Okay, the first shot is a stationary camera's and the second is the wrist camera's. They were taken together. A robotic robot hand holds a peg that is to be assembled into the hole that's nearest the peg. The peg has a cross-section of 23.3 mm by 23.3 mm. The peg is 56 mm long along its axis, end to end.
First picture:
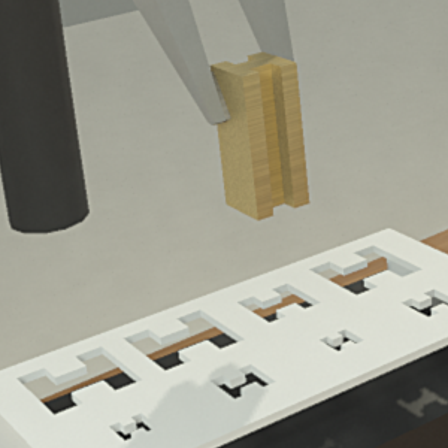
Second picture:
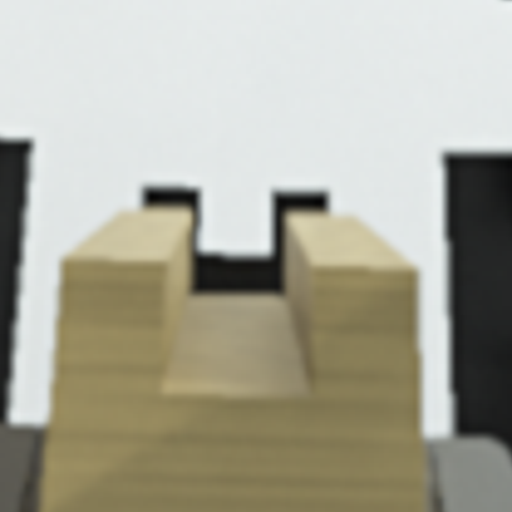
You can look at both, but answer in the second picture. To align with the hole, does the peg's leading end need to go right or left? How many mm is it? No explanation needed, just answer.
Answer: left, 0.3 mm
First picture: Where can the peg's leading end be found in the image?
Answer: [267, 203]
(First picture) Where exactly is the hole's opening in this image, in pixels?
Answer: [278, 302]
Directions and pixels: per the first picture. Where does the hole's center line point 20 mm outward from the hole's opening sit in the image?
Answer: [273, 256]
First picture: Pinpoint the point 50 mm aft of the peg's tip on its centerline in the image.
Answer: [254, 79]
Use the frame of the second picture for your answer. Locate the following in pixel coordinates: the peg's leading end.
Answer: [235, 354]
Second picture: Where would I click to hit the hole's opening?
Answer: [233, 302]
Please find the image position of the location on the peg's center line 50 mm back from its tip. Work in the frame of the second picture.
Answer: [234, 469]
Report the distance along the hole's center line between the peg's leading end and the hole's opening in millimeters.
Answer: 42.1 mm
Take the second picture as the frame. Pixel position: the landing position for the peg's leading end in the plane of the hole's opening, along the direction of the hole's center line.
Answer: [236, 302]
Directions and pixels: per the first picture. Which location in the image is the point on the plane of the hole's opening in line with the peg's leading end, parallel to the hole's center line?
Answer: [277, 302]
